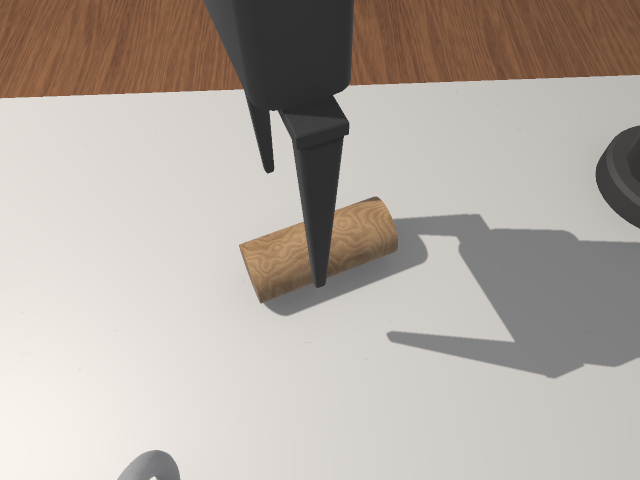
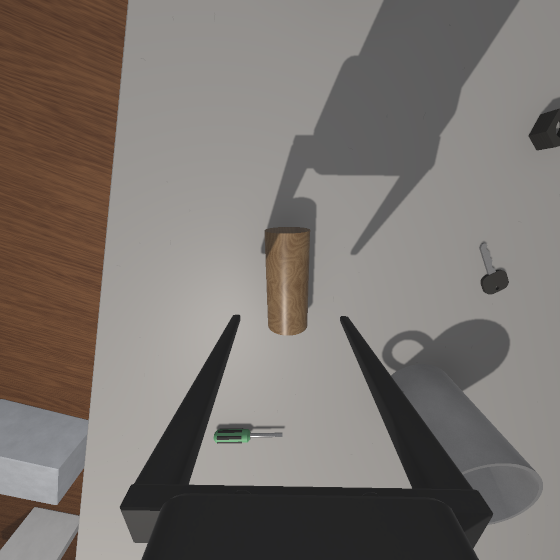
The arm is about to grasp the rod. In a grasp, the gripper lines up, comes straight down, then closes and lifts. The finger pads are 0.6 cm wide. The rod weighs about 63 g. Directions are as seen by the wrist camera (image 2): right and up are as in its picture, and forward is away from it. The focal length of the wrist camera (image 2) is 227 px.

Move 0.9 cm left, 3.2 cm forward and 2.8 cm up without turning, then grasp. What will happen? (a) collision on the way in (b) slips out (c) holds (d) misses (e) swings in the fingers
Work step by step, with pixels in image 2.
Open fingertips: [236, 280] and [320, 281]
Their height above the table: 1.9 cm
Way in: clear.
The fingers overlap it by 1.9 cm from their tips.
Width at the pads: 3.8 cm
Once gripped, the pads press on it about 5° from head-on.
Weight: about 63 g
Center of mass: [287, 280], 0.0 cm horizontally from the middle of where it's gripped
The pads can hold that.
Answer: c

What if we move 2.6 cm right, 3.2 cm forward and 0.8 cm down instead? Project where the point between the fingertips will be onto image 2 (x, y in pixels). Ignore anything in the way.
[317, 320]
